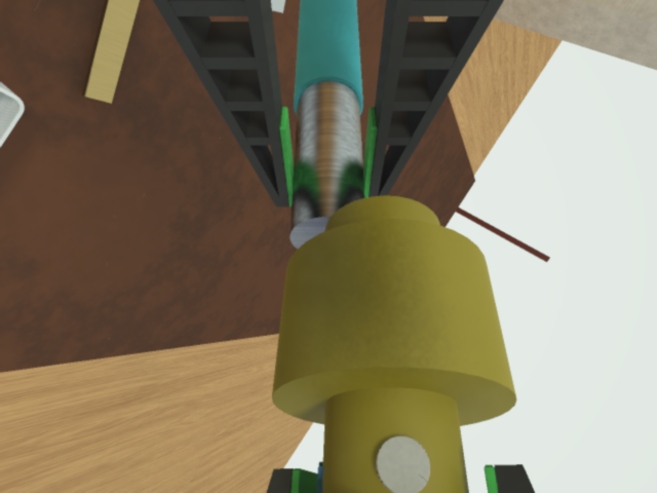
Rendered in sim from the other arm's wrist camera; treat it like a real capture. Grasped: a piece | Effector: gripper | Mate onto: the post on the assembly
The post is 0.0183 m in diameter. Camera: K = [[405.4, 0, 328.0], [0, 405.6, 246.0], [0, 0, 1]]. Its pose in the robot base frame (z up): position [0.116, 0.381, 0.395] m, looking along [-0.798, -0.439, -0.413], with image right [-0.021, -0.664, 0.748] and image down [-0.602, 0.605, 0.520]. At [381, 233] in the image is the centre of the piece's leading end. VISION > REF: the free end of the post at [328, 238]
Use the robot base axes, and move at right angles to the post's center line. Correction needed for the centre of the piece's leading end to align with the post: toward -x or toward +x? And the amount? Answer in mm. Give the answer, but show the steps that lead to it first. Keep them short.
Move to the right ≈ -12.1 mm, along [0.05, -0.66, 0.75]
Move away from the viewer ≈ 6.3 mm, along [-0.99, -0.12, -0.04]
x: -12.1 × 0.05 + 6.3 × -0.99 = -6.8 mm
=> 6.8 mm -x
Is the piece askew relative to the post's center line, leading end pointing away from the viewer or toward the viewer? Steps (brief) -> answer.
Leading end at [381, 233]
30 mm back along its center line: [388, 369]
If it were straight, that would be at [392, 373]
The difference has a component of 3.5 px toward the viewer
At about 1.39 px/mm, that's 3.5 / 1.39 = 2.5 mm
Its tail end leans asin(2.5 / 30) = 5° that way, so its leading end points away from the viewer
=> away
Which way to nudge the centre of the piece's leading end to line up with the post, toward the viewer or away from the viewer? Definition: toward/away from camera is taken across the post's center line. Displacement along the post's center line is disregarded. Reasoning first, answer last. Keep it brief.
Leading end at [381, 233], post at [328, 238]
Gap along the axis ≈ 3.0 mm
Pushed straight on, it lands at [380, 221]
Its miss has a component of 14.7 px toward the viewer
Scale that way ≈ 2.35 px/mm
Offset = 14.7 / 2.35 = 6.3 mm
=> away
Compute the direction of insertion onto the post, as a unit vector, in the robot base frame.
[0.11, -0.74, -0.66]
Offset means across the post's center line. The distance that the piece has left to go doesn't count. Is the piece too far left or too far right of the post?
right
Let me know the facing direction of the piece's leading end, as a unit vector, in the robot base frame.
[0.03, -0.77, -0.63]
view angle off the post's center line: 58°
